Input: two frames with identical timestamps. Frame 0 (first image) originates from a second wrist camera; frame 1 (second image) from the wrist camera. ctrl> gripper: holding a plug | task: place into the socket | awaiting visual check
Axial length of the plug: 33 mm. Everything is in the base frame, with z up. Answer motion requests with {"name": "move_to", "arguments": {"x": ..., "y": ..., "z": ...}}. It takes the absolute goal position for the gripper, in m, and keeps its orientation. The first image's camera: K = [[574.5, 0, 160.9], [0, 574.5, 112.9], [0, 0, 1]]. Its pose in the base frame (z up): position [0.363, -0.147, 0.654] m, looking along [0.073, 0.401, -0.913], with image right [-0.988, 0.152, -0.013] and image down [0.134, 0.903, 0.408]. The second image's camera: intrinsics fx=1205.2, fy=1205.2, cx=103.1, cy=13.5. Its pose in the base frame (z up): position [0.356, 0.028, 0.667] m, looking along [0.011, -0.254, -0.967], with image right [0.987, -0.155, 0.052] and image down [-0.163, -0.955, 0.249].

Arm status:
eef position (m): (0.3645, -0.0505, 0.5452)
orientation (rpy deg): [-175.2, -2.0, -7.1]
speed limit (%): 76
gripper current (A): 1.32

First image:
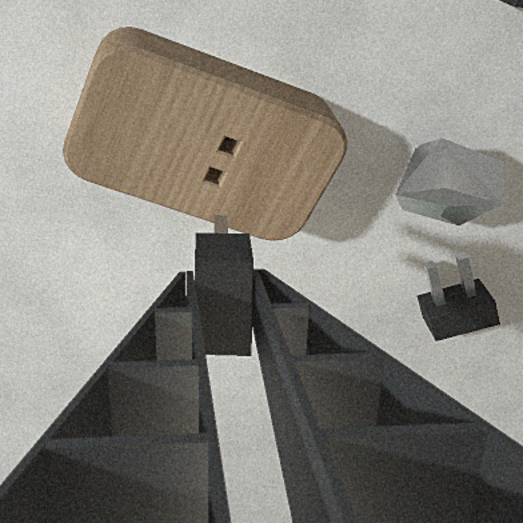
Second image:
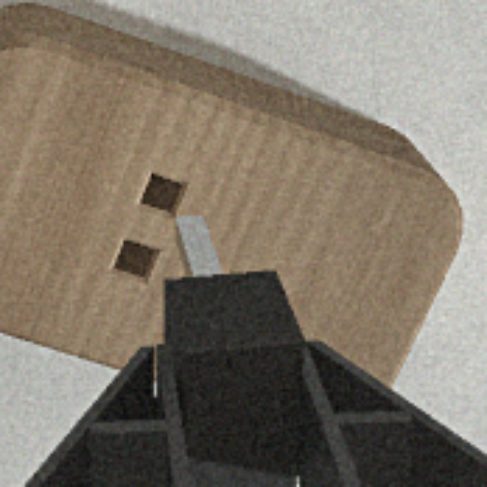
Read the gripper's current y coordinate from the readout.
-0.0505 m
